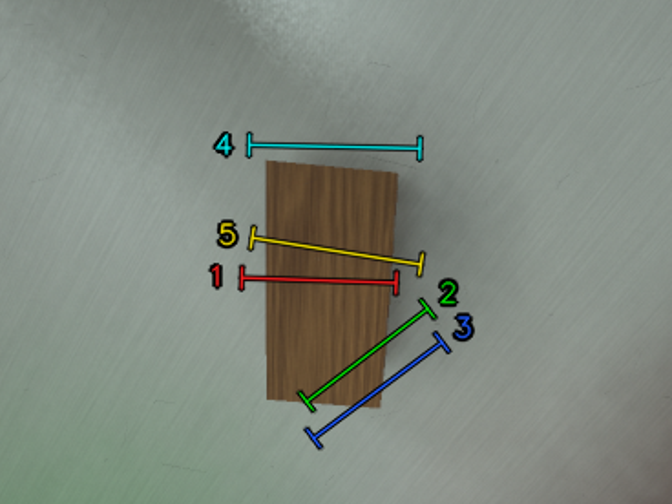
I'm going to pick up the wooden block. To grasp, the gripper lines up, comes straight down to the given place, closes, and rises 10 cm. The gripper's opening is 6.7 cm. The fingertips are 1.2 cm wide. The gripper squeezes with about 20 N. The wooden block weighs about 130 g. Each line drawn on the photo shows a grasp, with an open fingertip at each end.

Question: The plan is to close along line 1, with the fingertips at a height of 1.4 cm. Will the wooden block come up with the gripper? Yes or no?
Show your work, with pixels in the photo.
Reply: Open fingertips: [241, 277] and [396, 282]
Way in: clear.
The fingers overlap it by 4.1 cm from their tips.
Width at the pads: 4.5 cm
Once gripped, the pads press on it head-on.
Weight: about 130 g
Center of mass: [335, 282], 0.2 cm horizontally from the middle of where it's gripped
The pads can hold that.
Answer: Yes
